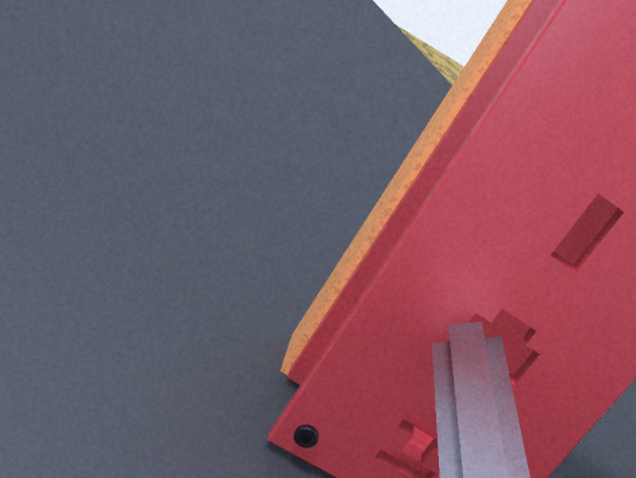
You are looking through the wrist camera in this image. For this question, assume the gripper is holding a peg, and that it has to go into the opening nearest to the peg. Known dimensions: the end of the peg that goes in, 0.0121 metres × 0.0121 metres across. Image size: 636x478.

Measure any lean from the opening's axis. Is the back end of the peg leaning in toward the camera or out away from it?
away
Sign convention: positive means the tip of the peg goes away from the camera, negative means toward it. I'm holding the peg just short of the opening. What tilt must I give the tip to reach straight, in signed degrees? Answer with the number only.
2
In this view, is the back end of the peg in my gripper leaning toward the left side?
No
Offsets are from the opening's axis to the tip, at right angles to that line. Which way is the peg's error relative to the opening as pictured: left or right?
Left
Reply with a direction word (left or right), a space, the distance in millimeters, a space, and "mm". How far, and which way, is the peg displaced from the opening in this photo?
left 5.0 mm
